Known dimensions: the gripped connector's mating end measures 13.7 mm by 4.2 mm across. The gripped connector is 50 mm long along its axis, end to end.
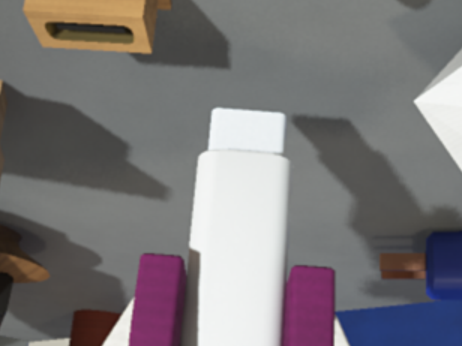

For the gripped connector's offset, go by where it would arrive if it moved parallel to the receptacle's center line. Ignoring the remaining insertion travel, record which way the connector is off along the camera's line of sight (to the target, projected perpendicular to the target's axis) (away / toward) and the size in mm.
Away, 11.5 mm

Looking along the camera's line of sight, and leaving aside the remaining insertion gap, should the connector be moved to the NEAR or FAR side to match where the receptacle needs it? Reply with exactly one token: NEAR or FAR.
NEAR

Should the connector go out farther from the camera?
No

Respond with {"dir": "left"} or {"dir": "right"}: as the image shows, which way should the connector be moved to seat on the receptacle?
{"dir": "left"}

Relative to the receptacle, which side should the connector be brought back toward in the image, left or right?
Left
